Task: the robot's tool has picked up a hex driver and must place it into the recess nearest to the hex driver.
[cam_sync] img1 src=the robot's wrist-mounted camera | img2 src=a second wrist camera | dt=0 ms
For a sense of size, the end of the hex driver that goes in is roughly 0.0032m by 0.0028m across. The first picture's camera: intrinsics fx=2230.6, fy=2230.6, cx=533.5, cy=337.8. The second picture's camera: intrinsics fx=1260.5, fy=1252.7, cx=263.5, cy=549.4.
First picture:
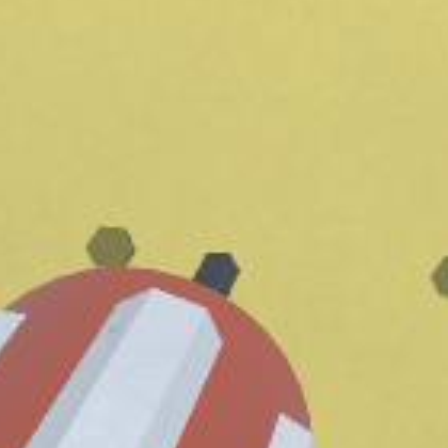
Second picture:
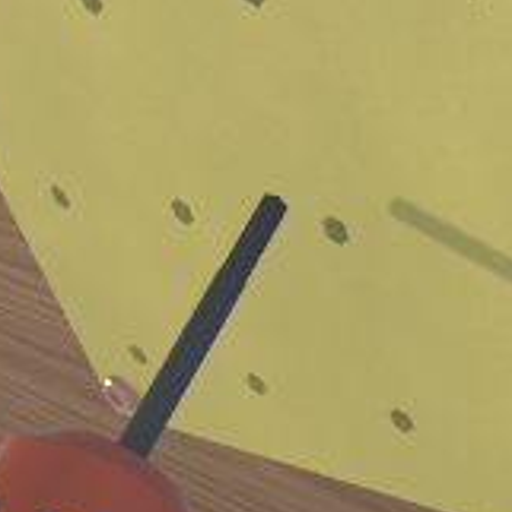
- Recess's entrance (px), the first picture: (111, 249)
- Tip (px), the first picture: (219, 269)
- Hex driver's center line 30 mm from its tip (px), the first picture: (151, 401)
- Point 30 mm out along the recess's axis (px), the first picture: (149, 308)
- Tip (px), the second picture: (275, 203)
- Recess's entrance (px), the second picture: (335, 230)
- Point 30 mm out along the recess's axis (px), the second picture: (144, 397)
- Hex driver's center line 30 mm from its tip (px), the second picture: (138, 438)
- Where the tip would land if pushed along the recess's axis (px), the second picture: (315, 169)
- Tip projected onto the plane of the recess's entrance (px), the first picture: (208, 258)
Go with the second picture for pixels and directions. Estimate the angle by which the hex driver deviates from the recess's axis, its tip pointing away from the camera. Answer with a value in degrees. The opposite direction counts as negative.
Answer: 1
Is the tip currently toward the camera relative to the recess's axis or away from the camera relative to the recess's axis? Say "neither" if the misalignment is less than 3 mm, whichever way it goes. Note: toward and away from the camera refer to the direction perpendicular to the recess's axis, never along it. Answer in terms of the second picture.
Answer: Toward
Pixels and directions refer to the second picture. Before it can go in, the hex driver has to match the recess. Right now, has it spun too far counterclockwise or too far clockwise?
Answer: counterclockwise
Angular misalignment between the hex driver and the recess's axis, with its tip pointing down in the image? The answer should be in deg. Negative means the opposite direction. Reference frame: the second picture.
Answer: -17
